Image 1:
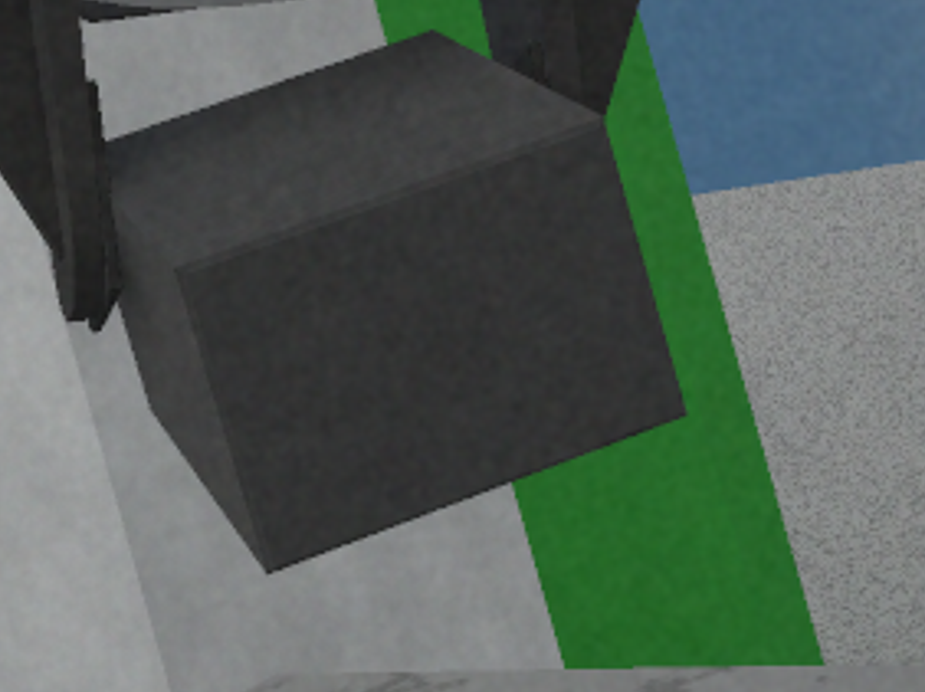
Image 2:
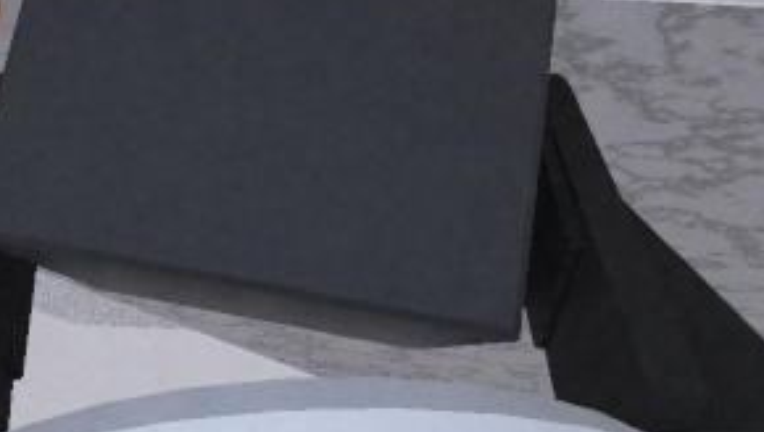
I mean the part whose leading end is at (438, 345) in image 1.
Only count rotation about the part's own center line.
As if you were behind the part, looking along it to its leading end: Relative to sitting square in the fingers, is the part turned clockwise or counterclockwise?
clockwise
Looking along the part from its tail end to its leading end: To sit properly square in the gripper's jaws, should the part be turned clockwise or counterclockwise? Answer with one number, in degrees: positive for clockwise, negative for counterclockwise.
-14
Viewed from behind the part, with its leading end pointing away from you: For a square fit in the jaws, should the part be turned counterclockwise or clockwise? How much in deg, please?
14° counterclockwise
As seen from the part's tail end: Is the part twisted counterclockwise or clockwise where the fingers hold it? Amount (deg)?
14° clockwise
